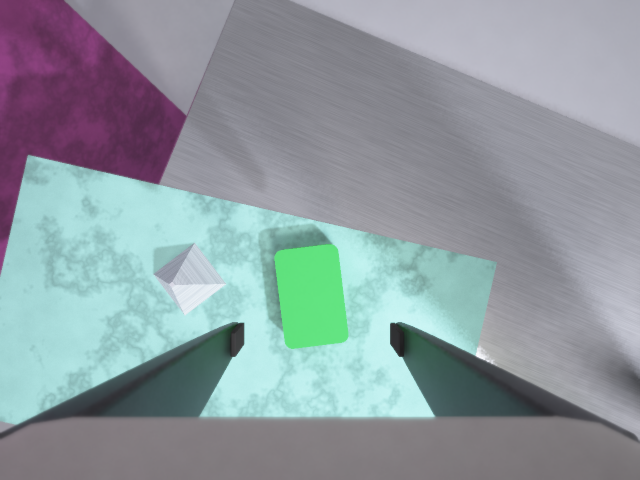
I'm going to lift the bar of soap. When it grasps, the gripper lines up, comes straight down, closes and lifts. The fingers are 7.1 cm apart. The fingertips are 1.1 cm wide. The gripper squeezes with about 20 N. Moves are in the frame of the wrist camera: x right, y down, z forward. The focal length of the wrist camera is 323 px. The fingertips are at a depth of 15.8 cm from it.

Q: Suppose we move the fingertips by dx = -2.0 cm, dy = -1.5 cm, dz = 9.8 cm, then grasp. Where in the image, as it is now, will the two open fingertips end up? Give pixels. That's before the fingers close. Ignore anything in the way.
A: [248, 278] and [337, 278]

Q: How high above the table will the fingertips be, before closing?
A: 1.6 cm

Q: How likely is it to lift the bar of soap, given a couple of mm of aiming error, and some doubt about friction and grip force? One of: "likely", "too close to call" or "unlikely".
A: unlikely

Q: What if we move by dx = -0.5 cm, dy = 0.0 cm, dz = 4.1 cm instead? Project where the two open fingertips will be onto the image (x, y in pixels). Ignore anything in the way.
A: [251, 313] and [366, 313]

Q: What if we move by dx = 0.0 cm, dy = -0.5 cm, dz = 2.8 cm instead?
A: [255, 309] and [379, 310]

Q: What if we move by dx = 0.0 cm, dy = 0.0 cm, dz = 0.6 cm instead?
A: [247, 329] and [387, 329]
